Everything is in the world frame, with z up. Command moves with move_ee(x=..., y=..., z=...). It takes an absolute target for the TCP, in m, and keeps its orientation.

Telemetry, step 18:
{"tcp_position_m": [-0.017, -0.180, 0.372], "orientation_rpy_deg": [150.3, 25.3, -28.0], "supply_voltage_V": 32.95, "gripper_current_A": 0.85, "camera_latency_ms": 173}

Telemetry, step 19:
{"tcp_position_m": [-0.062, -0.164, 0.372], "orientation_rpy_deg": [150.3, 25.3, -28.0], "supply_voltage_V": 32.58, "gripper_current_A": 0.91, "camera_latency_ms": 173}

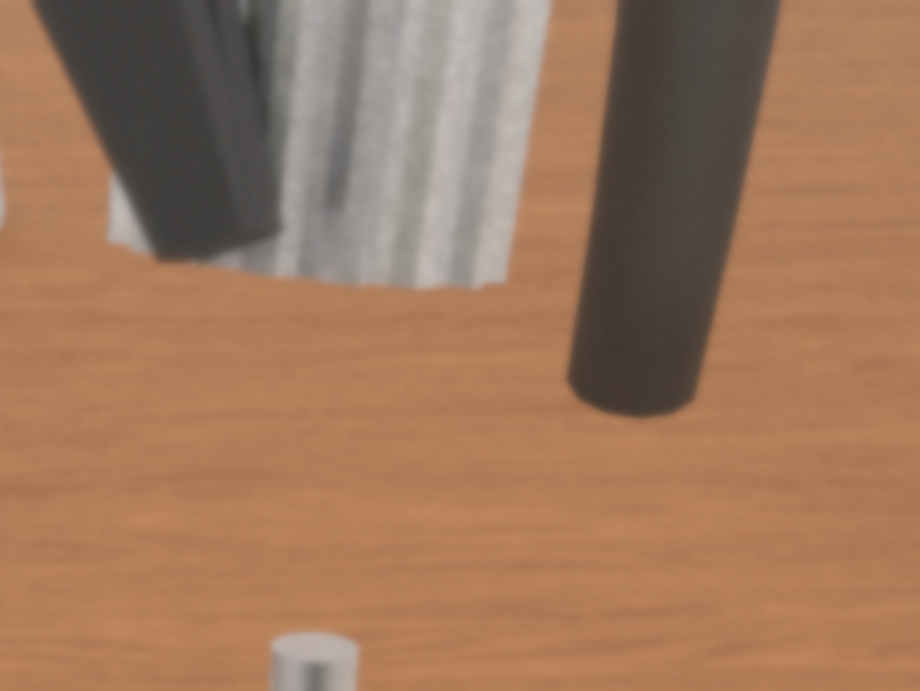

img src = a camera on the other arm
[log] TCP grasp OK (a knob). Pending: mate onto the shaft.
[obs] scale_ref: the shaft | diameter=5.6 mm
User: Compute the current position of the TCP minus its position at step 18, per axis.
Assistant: [-0.045, 0.016, 0.000]
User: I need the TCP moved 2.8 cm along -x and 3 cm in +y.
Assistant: move_ee(x=-0.090, y=-0.134, z=0.372)
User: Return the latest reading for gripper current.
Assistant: 0.91 A
